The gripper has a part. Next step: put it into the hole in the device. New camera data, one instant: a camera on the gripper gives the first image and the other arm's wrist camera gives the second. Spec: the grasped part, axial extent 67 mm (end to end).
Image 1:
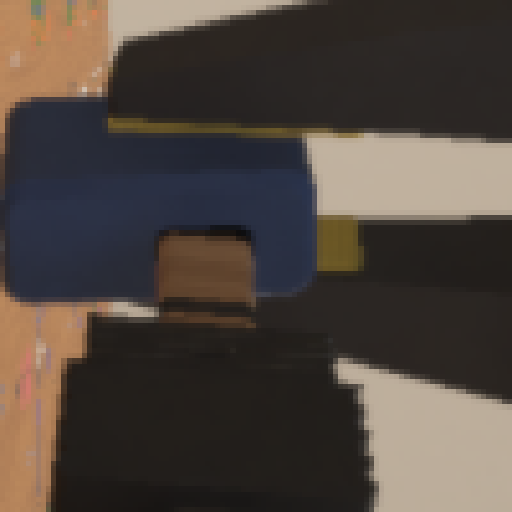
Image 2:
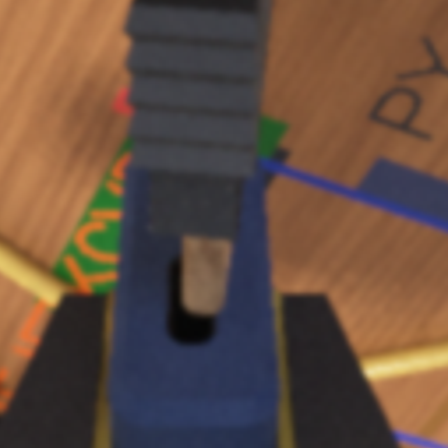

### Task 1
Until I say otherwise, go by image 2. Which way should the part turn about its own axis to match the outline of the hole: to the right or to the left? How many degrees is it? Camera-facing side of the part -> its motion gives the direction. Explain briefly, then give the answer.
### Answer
Across its tip, its midline runs from [189, 272] to [226, 276]
Matched to the hole, that would run from [189, 274] to [226, 274]
So it's rolled about 7° to the left
So: Right, 7 degrees
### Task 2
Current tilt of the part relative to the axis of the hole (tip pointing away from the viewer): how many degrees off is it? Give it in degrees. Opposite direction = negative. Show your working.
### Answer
If it were straight, the part would be seen about 39° from end-on
It's seen about 42° from end-on
Its tail end leans 42 - 39 = 3° away from the viewer, so its tip points toward the viewer
So: -3
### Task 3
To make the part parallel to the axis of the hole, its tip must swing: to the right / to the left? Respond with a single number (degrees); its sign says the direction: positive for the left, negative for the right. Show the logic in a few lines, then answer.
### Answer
Tip at [208, 274]
30 mm back along its center line: [210, 54]
If it were straight, that would be at [210, 63]
The difference has a component of 0.1 px to the right
At about 10.31 px/mm, that's 0.1 / 10.31 = 0.0 mm
Its tail end leans asin(0.0 / 30) = 0° that way
So: 0
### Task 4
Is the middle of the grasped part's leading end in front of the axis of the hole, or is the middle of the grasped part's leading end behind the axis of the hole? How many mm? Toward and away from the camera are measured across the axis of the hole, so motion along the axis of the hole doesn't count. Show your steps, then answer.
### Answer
Image 2: tip at [208, 274], hole at [191, 297]
Image 1: tip at [204, 251], hole at [203, 246]
Let g be the gap along the axis, d the offset away from image 2's camera, and s the offset to the right in image 2
s ≈ 1.8 mm
In image 2 it looks 2.4 mm out along the axis: 0.62 g + 0.78 d - 0.01 s = 2.4
In image 1 it looks 0.1 mm across the axis (right is positive): -1.0 d + 0.08 s = 0.1
Solving: g = 3.8 mm, d = 0.0 mm
So: 0.0 mm
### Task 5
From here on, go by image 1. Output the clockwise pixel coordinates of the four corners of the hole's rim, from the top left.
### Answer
[156, 232], [249, 228], [249, 260], [157, 264]
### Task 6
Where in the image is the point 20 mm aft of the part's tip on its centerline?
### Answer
[206, 358]
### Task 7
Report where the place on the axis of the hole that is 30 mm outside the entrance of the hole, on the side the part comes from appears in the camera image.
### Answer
[220, 411]
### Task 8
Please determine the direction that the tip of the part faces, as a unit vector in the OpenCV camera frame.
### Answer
[0.01, -0.37, 0.93]
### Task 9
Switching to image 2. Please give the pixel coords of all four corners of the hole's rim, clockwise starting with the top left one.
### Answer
[172, 256], [211, 256], [213, 341], [170, 341]
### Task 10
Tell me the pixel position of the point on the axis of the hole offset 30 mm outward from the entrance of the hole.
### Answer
[191, 93]
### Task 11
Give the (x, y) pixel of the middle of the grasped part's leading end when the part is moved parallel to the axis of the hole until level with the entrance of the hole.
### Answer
[207, 296]
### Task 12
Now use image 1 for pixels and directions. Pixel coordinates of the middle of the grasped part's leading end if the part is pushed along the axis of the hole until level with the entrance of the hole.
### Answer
[202, 233]
